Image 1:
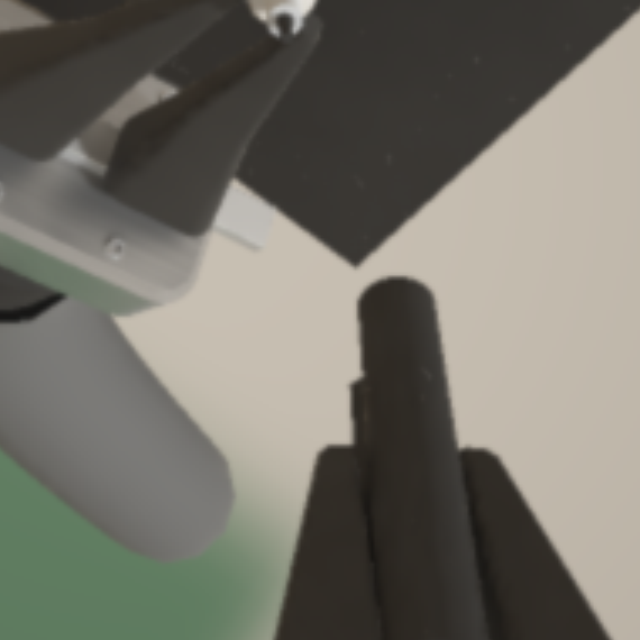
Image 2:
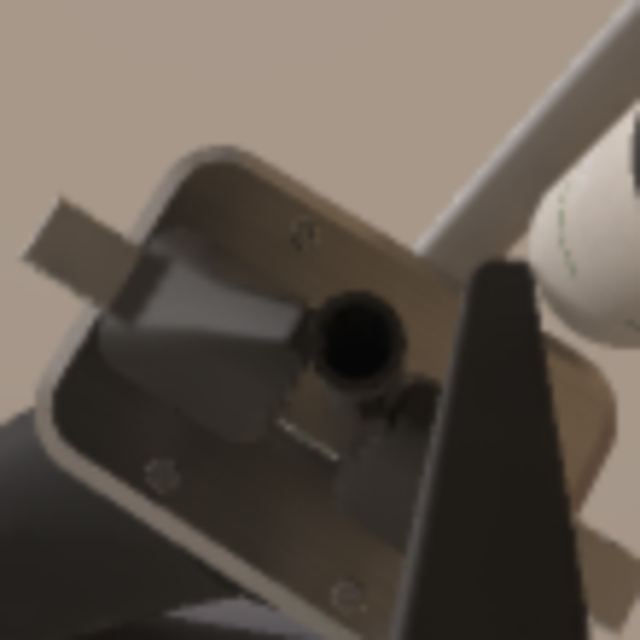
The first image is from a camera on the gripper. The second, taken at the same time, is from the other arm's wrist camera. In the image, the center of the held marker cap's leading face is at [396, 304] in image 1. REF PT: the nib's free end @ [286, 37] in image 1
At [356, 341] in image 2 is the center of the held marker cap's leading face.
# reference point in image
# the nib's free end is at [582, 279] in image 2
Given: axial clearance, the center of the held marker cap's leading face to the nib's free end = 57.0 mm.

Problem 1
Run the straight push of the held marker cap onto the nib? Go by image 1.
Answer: Not yet. Tilt the held marker cap's tail end 3.5 degrees to the right and 2.9 degrees away from the viewer, pivoting on its leading end. Move the held marker cap 9 mm to the left and 9 mm toward the viewer. Then slide it straight on.
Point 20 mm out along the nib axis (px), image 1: [295, 103]
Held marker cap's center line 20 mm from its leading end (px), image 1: [408, 419]
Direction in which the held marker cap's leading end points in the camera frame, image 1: [0.09, -0.57, 0.82]
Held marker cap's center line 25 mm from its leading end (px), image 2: [360, 360]
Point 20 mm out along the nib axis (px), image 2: [540, 306]
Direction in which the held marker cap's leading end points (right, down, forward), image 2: [-0.08, -0.34, -0.94]
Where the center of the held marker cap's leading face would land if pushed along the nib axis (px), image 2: [403, 278]
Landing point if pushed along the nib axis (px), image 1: [349, 73]

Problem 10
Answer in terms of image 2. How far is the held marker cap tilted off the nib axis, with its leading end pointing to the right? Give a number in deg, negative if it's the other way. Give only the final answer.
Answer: -4.5

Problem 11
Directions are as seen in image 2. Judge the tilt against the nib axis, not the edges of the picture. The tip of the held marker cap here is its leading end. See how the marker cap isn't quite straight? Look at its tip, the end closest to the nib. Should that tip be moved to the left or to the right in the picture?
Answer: Right
